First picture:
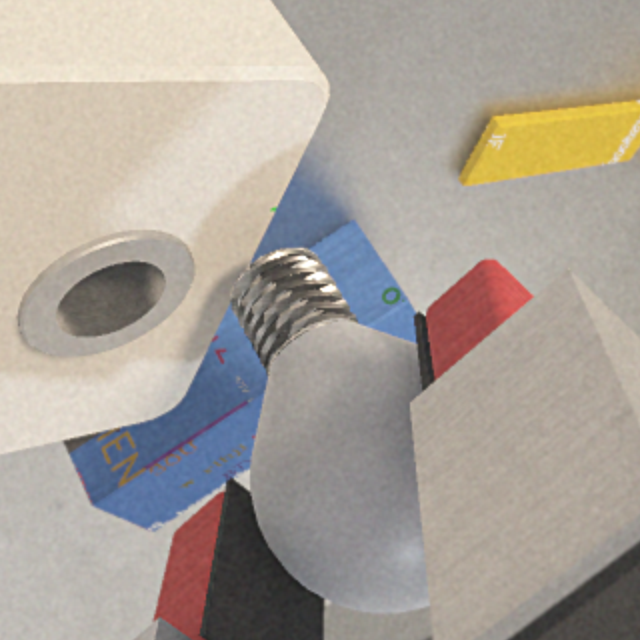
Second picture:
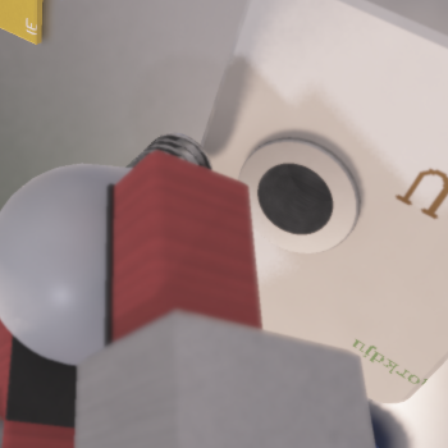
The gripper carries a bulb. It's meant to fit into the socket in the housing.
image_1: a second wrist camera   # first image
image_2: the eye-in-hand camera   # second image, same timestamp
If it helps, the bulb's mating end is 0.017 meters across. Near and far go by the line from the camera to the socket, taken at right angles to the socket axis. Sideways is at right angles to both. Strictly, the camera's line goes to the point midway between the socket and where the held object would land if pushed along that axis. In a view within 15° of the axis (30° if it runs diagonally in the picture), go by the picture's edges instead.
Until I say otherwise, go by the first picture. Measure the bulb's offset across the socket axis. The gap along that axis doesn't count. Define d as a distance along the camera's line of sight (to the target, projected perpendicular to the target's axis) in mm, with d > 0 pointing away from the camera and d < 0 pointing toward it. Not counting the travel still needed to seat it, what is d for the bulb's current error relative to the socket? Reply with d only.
12.1
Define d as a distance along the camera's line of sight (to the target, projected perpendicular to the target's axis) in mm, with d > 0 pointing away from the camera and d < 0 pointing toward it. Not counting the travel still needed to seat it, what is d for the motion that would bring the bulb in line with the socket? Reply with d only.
-12.1
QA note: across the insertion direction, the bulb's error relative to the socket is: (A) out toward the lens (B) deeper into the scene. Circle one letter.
B
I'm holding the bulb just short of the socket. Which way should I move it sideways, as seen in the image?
Left.
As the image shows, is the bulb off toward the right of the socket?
Yes
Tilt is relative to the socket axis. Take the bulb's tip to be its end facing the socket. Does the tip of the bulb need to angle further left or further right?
Further left
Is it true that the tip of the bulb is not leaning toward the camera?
Yes
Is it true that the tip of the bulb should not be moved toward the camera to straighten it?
No
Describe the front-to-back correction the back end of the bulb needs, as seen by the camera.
Leaning away from the camera
